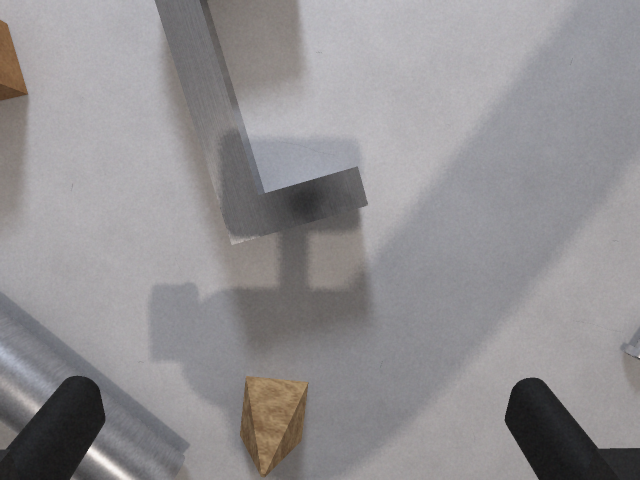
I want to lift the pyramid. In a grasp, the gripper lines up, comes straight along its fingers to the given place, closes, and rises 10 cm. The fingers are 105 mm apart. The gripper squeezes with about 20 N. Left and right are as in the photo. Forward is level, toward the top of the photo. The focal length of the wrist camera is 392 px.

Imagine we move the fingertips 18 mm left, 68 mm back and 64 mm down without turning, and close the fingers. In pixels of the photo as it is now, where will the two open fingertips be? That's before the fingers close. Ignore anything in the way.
[148, 474] and [386, 473]

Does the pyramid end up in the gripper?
Yes
